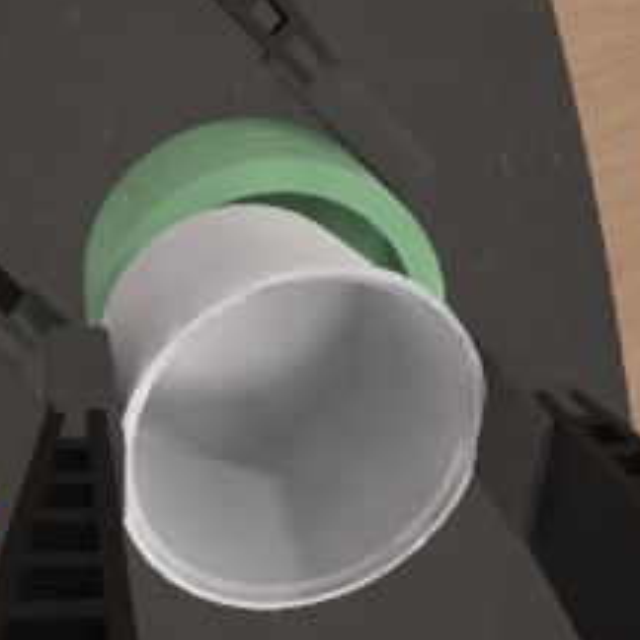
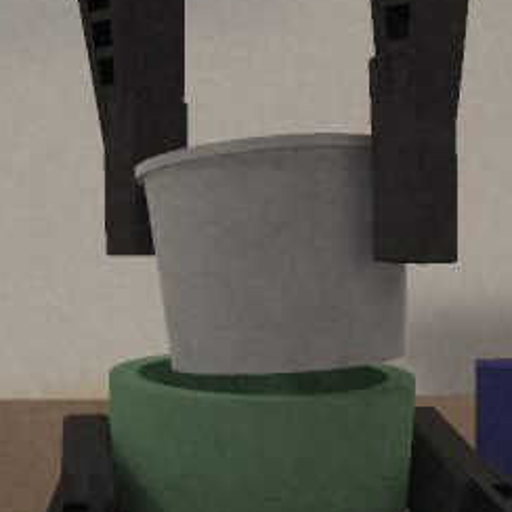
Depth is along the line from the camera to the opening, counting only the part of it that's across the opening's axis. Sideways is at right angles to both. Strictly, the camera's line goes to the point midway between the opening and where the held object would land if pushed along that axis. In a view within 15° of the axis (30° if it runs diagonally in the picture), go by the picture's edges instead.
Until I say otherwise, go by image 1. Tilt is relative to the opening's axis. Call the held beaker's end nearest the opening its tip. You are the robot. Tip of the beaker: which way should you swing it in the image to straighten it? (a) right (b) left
a

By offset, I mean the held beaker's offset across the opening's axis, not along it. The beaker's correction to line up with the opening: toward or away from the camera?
Away

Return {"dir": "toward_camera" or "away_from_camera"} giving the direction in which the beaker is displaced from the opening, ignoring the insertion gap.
{"dir": "toward_camera"}

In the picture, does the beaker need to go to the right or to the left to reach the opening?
It needs to go to the right.

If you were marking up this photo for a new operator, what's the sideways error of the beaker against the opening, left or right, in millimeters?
Left, 5.5 mm

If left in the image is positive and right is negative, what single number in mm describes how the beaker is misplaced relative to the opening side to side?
+5.5 mm
